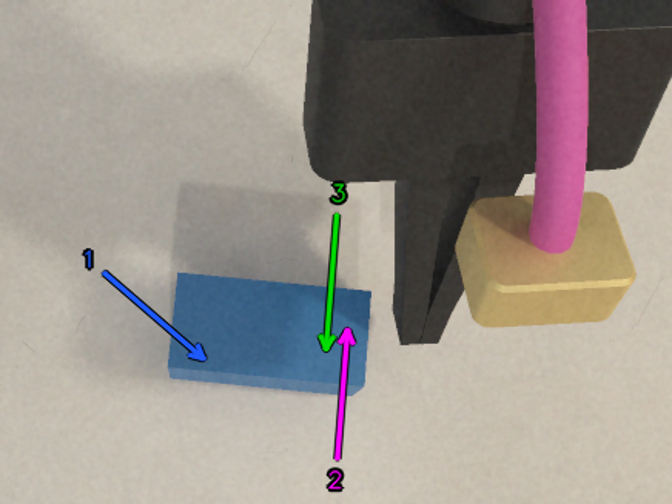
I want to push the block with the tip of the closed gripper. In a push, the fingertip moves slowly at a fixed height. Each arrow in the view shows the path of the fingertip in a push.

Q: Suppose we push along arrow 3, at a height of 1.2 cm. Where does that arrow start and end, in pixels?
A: From (336, 215) to (326, 348)

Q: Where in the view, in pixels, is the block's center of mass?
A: (267, 336)

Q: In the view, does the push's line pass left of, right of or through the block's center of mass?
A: Right of it

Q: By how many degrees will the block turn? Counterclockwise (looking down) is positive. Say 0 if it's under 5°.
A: -33
